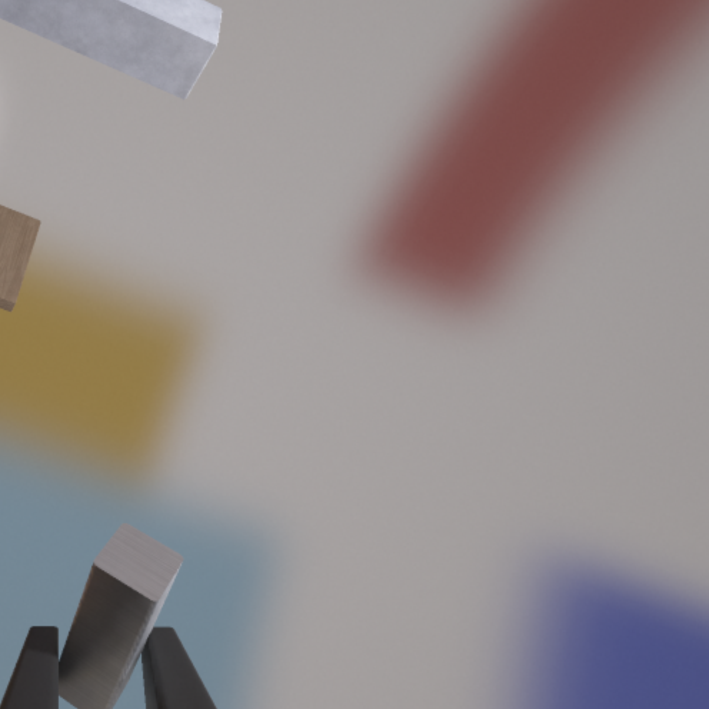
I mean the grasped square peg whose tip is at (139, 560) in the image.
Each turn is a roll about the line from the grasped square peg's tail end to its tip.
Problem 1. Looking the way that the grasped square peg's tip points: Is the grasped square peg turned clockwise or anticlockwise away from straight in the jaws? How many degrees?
anticlockwise, 31°

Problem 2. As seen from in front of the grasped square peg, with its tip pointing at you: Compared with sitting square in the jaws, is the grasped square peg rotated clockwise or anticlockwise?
clockwise

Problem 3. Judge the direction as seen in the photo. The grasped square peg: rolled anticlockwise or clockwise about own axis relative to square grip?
clockwise

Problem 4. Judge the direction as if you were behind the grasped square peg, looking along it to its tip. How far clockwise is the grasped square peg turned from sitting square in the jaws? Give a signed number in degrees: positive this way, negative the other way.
-31
